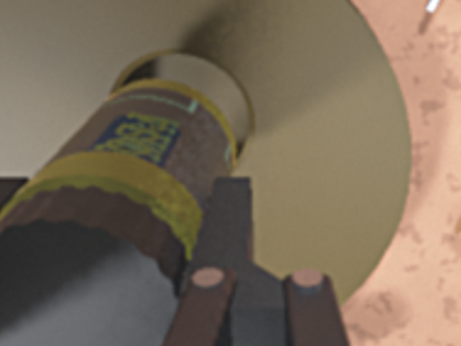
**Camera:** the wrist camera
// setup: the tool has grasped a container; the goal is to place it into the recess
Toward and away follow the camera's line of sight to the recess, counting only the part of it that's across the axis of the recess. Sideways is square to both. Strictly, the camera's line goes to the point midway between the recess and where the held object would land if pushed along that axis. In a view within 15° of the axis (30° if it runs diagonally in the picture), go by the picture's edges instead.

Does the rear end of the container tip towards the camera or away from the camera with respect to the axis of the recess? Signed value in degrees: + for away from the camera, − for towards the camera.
+1
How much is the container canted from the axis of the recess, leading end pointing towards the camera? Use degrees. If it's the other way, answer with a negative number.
+1
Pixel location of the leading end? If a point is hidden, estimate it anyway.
(165, 145)
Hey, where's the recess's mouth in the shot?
(181, 122)
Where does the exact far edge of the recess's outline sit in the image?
(152, 175)
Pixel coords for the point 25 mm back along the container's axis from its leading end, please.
(144, 185)
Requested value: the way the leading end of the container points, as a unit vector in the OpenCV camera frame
[0.01, -0.43, 0.90]
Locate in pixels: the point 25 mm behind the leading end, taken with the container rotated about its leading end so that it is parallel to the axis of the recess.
(145, 183)
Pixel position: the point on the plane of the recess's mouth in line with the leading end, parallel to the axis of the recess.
(181, 118)
